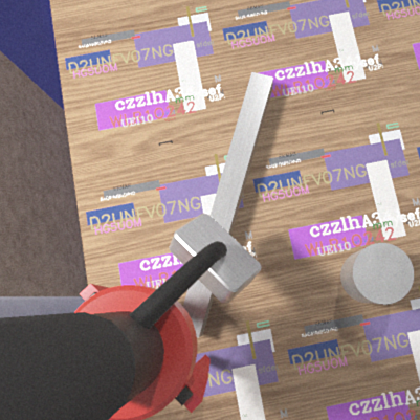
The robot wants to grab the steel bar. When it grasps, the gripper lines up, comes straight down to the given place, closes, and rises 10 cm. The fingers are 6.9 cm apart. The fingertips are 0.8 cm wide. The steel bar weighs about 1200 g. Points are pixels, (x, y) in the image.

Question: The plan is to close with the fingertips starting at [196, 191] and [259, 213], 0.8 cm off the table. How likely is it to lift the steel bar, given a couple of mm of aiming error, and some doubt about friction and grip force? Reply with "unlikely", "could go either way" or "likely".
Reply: likely
